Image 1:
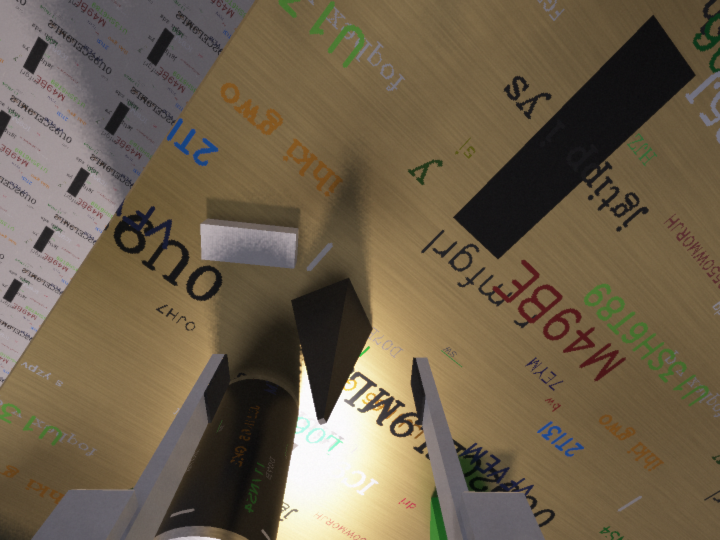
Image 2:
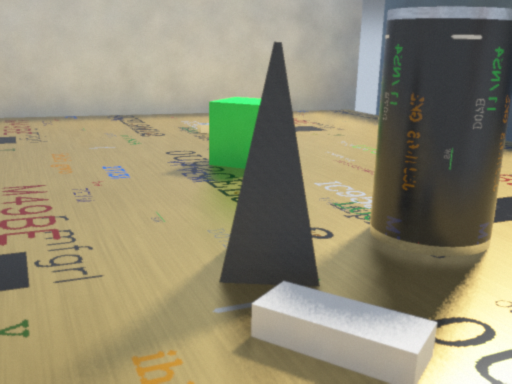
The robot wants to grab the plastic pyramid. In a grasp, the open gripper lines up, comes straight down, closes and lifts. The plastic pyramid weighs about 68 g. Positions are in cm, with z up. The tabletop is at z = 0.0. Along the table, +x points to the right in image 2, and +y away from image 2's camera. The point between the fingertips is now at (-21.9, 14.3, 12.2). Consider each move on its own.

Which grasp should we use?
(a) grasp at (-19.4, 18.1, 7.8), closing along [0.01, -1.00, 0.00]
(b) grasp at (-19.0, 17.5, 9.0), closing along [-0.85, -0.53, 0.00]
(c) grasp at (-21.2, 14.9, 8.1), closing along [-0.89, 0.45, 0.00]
(a)

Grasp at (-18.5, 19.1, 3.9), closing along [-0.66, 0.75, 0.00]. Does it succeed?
No.

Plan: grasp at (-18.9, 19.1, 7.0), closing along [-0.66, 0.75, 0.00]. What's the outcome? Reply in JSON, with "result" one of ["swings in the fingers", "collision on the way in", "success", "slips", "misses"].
{"result": "slips"}

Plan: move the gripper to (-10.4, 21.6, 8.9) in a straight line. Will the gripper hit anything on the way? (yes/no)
yes

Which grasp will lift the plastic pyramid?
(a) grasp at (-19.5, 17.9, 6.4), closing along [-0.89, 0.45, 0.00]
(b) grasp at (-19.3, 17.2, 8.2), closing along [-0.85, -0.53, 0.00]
(a)

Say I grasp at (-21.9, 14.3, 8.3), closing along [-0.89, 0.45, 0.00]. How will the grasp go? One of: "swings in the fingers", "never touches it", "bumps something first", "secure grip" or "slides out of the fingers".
never touches it
